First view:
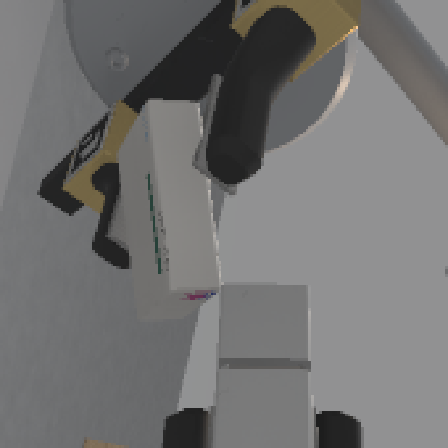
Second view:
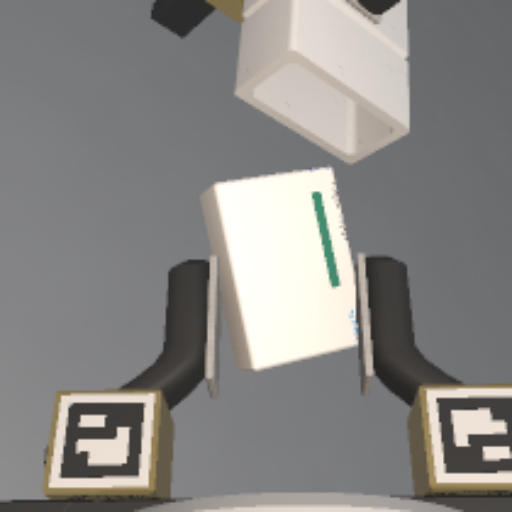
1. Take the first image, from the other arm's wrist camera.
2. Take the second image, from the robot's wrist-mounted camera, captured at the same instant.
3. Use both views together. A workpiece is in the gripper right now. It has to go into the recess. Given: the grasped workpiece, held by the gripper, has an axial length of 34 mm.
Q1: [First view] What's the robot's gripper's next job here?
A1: Swing the workpiece's rear end 10° to the right and 28° further from the camera, pivoting on its leading end. Turn it 21° clockwise, as seen from its rear end. Move the workpiece 16 mm to the right. Then guide it straight in.
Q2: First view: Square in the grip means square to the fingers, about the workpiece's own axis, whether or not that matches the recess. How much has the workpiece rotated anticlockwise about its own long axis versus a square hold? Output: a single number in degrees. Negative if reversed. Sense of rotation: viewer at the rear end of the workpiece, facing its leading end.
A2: -24
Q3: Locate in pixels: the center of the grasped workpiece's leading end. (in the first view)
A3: (178, 306)
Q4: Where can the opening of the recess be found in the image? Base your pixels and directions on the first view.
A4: (264, 337)
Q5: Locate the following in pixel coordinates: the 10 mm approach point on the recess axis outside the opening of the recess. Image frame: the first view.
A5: (265, 294)
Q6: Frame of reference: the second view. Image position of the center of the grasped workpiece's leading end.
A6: (265, 179)
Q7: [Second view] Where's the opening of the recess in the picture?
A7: (324, 112)
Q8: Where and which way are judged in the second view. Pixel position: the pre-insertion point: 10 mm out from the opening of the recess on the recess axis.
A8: (322, 160)
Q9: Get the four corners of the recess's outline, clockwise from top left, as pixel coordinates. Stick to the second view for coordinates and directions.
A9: (247, 93), (292, 60), (397, 130), (350, 156)
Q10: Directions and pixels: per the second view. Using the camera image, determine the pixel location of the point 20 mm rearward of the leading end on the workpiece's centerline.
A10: (288, 284)
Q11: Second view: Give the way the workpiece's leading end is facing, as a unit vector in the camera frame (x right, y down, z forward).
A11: [-0.21, -0.98, 0.00]
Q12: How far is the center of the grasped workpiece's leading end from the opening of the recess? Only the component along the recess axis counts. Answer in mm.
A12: 6 mm
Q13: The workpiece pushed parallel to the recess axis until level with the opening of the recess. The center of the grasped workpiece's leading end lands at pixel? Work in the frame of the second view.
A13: (267, 153)
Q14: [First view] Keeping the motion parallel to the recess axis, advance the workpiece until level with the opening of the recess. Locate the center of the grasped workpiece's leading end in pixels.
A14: (175, 331)
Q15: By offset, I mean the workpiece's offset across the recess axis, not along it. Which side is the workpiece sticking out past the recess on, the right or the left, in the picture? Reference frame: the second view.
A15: left
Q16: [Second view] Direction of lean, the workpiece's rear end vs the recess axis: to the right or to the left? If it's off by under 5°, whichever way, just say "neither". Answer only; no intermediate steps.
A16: right
